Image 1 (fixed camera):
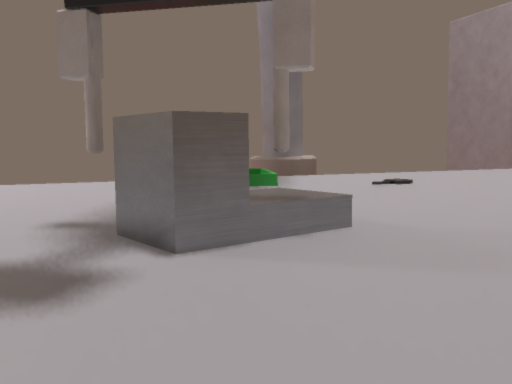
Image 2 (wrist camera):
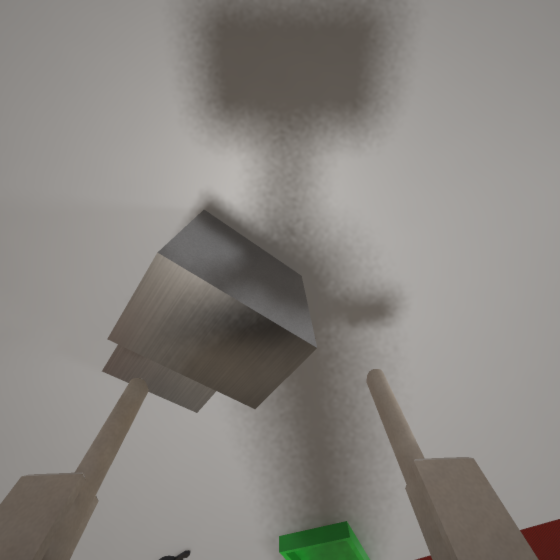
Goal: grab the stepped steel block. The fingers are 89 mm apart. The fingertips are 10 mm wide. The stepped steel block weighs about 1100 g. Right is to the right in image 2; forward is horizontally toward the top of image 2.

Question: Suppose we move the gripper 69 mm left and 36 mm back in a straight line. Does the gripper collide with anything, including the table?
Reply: No
